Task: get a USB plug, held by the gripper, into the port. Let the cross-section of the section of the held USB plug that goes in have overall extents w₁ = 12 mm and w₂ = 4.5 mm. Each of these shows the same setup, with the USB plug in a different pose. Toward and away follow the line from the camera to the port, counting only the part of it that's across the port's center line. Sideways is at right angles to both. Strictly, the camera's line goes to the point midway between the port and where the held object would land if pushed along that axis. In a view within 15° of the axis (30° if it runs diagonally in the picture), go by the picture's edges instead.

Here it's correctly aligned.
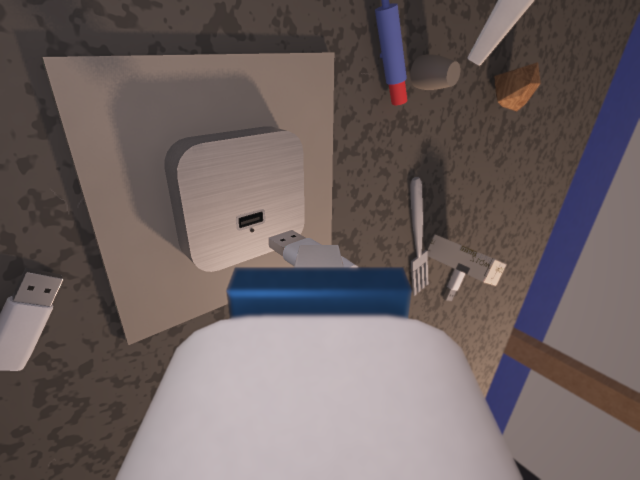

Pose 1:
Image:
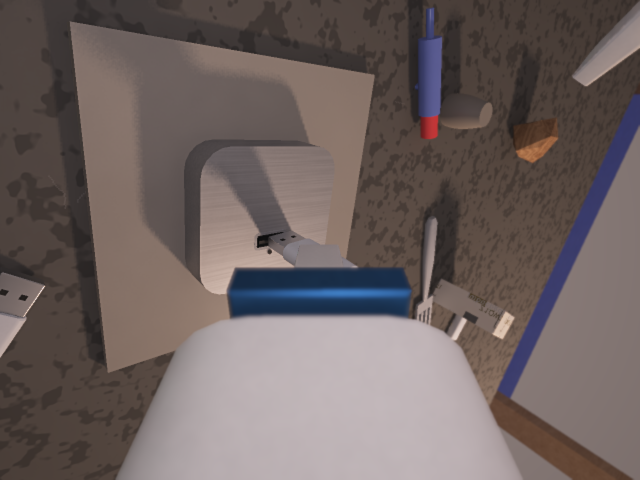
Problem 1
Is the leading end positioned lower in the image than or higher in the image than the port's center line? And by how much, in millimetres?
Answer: 3 mm higher
